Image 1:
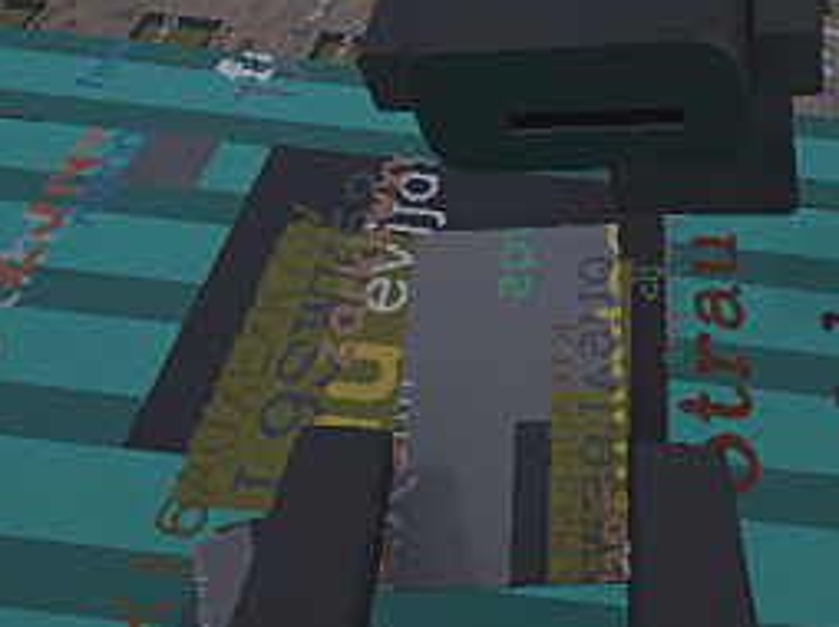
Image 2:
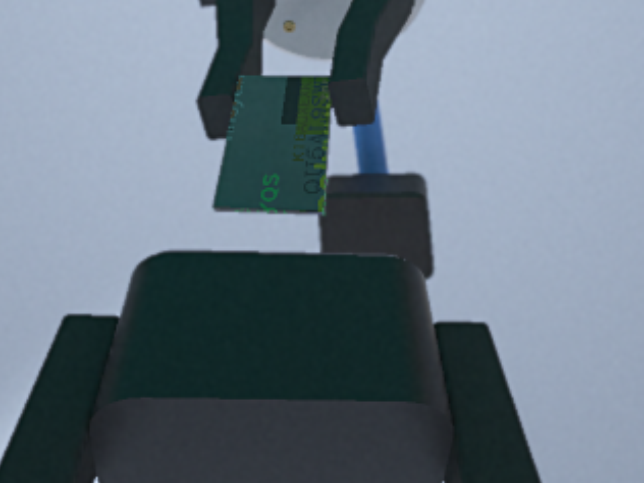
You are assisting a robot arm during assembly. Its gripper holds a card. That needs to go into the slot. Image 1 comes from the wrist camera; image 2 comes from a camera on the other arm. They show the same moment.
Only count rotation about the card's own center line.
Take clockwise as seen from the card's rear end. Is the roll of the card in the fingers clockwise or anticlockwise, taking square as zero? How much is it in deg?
7° anticlockwise

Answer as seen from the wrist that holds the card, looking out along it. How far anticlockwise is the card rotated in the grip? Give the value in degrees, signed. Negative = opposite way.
+7

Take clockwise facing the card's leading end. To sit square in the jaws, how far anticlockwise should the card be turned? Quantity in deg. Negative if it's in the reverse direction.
+7

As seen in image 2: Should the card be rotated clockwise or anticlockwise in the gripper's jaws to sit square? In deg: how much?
7° anticlockwise
